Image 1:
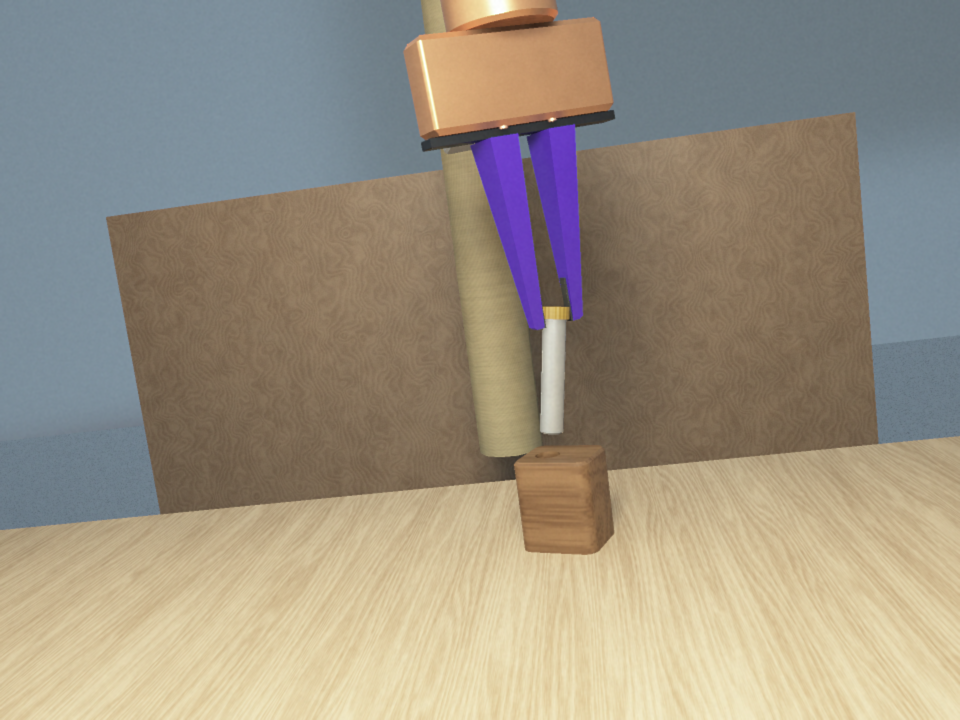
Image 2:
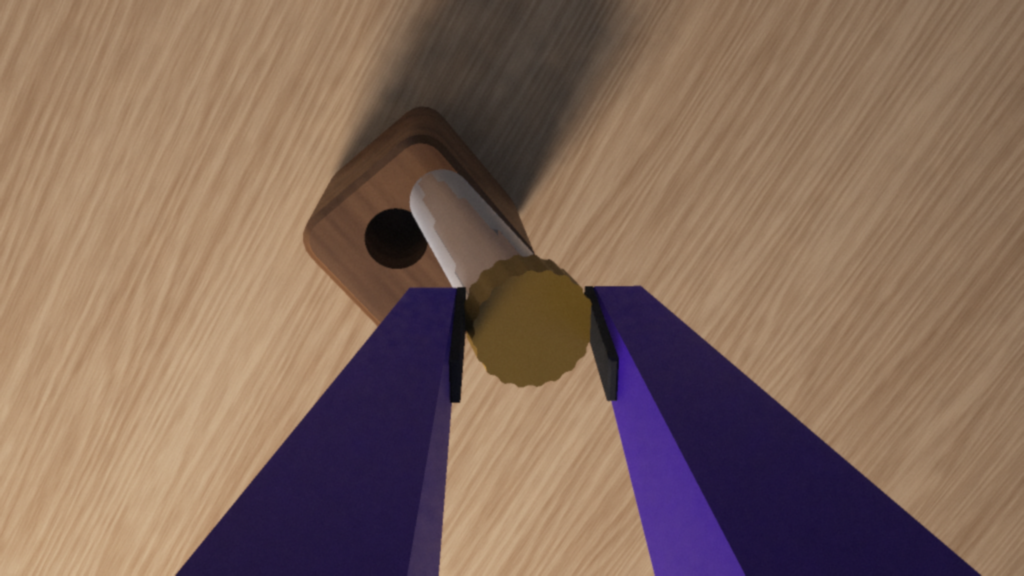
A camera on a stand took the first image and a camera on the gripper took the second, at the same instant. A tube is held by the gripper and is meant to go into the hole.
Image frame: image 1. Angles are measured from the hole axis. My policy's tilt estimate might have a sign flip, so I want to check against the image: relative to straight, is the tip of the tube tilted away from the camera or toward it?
The tip is tilted toward the camera.
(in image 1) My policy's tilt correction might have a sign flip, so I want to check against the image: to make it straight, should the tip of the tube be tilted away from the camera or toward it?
The tip should be tilted away from the camera.
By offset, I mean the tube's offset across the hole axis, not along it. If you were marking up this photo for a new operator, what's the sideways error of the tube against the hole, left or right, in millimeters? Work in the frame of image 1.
Right, 4 mm
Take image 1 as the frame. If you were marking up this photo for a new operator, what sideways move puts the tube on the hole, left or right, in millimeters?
Left, 4 mm
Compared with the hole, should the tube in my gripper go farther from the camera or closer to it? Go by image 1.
It should go closer to the camera.
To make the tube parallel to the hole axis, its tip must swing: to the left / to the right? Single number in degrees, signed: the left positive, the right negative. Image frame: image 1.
-8
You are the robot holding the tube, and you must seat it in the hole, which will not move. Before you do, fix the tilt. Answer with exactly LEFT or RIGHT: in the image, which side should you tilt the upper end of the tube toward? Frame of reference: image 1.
LEFT
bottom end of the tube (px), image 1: (551, 432)
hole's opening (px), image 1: (547, 454)
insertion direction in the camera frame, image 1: [0.13, 0.98, 0.13]
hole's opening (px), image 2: (396, 239)
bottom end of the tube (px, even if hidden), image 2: (440, 199)
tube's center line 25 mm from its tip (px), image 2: (460, 228)
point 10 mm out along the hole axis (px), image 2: (394, 250)
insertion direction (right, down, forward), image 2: [-0.09, -0.33, 0.94]
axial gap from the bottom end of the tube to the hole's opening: 10 mm
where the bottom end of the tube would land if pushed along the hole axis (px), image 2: (440, 190)
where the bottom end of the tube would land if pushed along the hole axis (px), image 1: (553, 447)
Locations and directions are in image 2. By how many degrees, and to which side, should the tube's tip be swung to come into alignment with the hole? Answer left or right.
9 degrees, right
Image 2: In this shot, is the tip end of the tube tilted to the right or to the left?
It's tilted to the left.
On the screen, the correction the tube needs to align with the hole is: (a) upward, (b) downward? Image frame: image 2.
(b) downward
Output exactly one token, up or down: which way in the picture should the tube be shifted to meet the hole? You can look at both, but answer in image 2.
down
